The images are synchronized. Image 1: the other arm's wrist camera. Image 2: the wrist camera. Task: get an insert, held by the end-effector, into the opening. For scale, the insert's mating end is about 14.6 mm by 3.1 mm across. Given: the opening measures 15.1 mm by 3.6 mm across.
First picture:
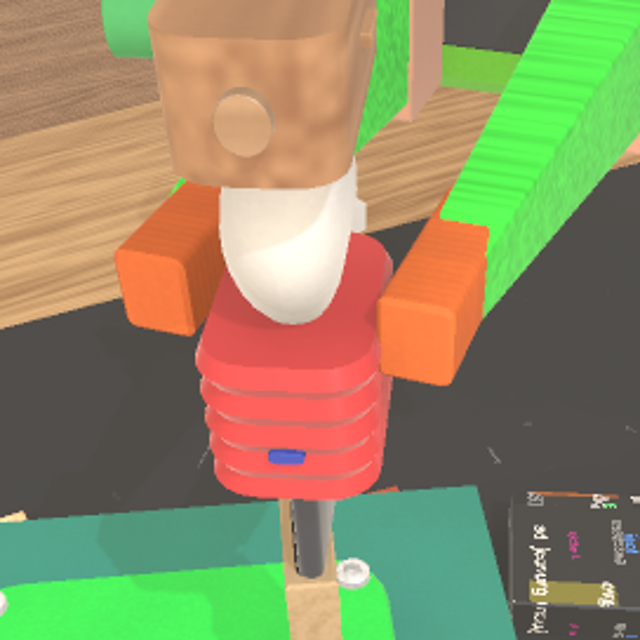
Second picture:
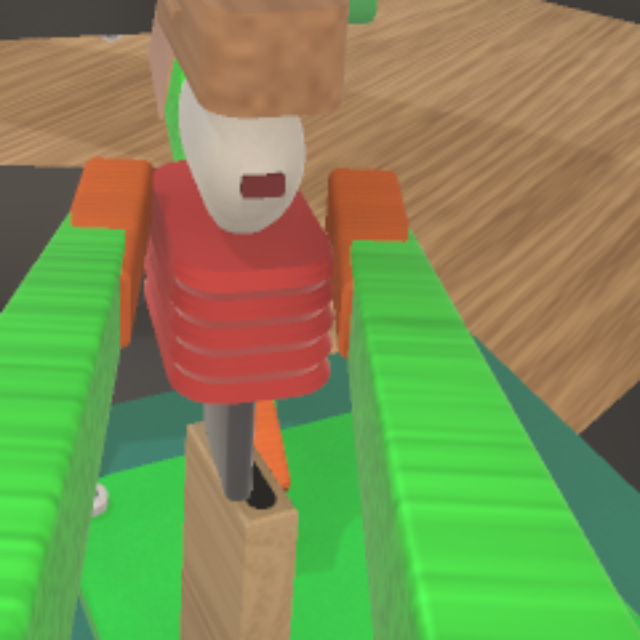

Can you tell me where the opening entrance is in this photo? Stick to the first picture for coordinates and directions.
(307,534)

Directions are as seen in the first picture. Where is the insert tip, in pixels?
(317,538)

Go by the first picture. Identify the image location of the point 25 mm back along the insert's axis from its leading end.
(303,361)

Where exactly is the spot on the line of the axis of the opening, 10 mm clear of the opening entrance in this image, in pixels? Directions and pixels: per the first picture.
(301,470)

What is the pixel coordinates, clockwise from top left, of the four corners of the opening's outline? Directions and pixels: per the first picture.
(289,496), (317,494), (326,575), (295,578)

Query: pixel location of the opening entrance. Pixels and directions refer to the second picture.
(239,464)

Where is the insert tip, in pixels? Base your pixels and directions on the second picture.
(226,459)

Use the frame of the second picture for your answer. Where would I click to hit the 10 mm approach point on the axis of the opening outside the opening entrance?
(243,392)

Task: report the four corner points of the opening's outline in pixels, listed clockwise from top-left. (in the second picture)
(201,427), (228,421), (281,504), (252,512)

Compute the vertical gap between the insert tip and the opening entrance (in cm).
0.02

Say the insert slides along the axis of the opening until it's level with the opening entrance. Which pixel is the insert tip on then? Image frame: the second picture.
(226,460)

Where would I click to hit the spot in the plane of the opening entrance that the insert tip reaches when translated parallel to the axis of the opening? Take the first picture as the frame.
(317,539)

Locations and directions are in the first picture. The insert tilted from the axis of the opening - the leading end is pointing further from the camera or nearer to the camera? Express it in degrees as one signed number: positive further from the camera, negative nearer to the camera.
1

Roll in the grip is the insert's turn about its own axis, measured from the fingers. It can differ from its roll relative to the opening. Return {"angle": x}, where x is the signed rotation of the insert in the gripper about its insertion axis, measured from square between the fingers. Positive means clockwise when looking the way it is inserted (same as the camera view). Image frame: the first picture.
{"angle": -14}

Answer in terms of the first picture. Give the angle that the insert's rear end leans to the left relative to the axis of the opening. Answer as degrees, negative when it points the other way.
0

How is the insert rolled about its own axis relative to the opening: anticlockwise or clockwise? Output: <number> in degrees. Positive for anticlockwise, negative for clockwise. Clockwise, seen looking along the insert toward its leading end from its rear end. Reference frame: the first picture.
-11

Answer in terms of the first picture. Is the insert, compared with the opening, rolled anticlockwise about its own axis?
no

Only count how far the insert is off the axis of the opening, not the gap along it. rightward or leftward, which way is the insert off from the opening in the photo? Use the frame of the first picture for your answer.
rightward

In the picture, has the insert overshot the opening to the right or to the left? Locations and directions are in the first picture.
It has overshot to the right.

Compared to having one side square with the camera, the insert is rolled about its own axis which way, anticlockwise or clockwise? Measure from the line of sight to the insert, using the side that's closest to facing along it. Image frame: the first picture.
clockwise
